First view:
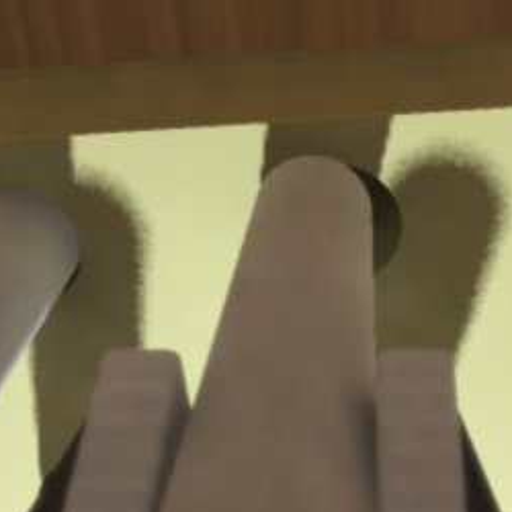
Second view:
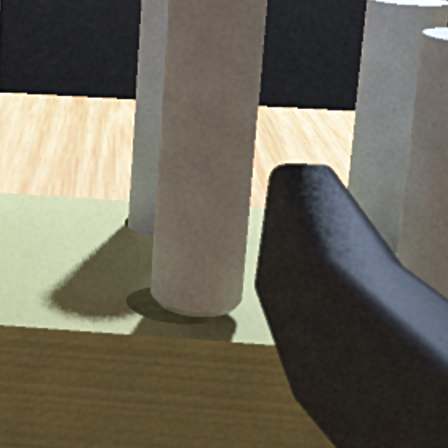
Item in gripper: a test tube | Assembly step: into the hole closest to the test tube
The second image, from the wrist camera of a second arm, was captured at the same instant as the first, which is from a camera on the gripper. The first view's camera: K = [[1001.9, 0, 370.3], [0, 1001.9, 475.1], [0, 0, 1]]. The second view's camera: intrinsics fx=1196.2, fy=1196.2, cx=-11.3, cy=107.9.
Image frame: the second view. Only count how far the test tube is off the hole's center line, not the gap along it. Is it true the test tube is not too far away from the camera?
Yes
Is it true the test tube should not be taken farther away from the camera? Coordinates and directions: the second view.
No
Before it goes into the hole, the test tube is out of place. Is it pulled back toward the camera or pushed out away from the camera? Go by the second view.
Pulled back
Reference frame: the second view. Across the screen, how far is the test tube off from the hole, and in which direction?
3 mm to the right
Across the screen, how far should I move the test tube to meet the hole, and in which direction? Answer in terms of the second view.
3 mm to the left
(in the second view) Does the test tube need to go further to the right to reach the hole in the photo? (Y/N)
N
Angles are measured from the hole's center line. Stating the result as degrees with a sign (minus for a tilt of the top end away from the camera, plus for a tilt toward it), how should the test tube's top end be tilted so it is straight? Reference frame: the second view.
-2°
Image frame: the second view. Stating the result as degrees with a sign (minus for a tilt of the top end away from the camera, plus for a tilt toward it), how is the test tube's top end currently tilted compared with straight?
+2°
